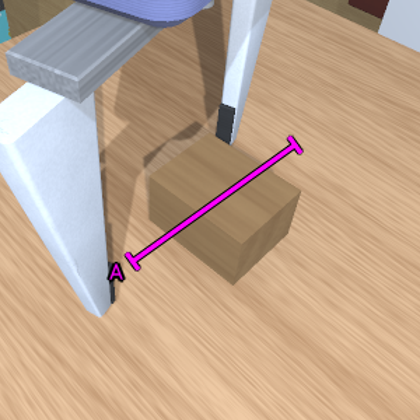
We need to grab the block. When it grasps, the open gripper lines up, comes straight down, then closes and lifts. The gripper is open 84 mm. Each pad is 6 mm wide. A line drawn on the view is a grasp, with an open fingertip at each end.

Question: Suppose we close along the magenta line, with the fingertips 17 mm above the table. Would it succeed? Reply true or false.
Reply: true
